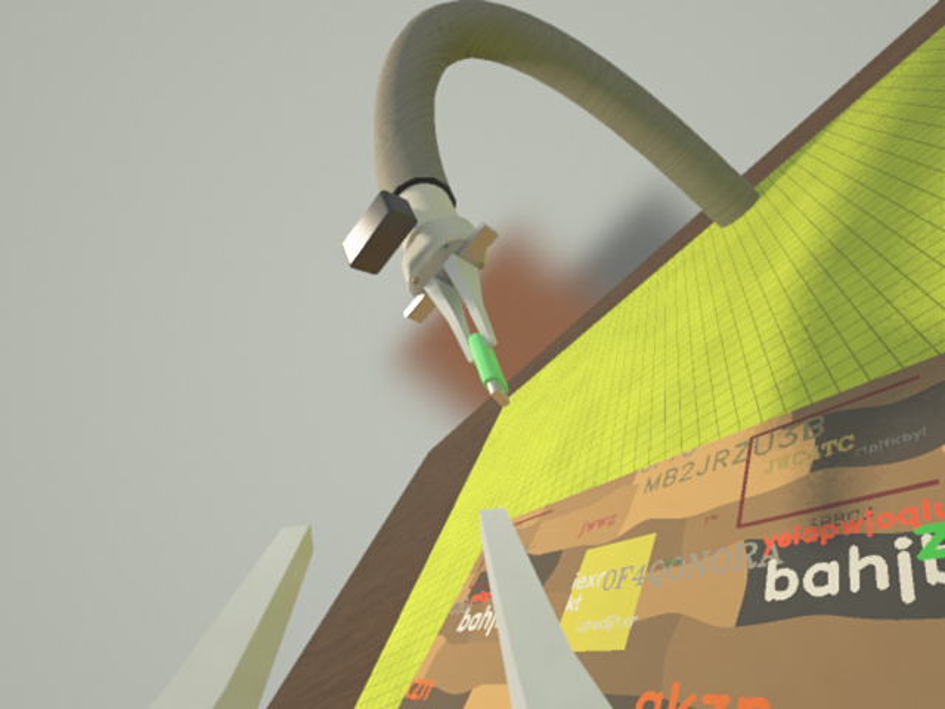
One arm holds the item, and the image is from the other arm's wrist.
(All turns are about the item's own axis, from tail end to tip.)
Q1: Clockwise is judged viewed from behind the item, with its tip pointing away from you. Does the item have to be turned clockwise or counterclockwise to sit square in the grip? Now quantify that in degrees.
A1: 18 degrees clockwise
